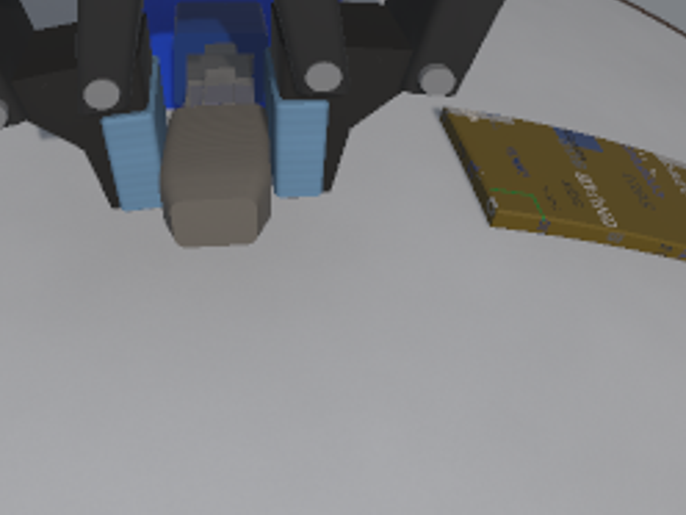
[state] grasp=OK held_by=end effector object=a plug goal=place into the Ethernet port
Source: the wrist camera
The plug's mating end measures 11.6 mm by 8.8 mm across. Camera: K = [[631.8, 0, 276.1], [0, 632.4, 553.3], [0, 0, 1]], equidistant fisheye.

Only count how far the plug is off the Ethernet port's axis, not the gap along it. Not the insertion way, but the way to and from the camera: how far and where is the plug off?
1.1 mm too far from the camera
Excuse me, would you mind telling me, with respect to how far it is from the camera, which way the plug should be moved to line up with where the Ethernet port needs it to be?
Nearer the camera
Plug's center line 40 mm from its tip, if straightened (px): (232,231)
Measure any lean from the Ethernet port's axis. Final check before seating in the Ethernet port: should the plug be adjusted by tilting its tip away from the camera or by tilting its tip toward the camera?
It should be adjusted by tilting its tip 3° toward the camera.
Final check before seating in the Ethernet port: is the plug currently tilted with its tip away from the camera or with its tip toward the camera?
It is tilted with its tip 3° away from the camera.
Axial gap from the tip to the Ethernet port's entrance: 0.0081 m
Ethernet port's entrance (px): (219,69)
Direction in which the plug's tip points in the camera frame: [-0.03, -0.93, 0.37]
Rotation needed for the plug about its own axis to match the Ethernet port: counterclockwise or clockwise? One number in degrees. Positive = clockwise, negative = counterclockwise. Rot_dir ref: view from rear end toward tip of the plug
5
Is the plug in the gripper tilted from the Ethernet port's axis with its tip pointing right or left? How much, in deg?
Right, 3°
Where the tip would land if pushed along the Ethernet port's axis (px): (220,74)
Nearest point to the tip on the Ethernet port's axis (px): (221,88)
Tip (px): (222,93)
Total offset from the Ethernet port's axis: 0.0011 m
